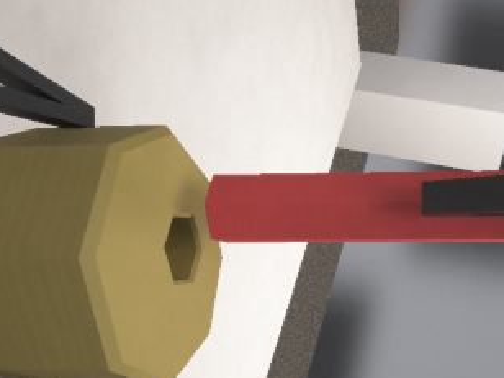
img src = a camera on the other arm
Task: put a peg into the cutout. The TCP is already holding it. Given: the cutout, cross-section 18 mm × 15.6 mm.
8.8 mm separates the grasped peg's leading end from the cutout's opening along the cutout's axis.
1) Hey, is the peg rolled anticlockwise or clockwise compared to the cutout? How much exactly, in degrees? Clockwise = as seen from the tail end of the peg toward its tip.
3 degrees clockwise
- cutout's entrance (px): (184, 248)
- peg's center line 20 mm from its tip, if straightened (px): (299, 209)
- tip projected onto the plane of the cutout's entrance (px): (183, 209)
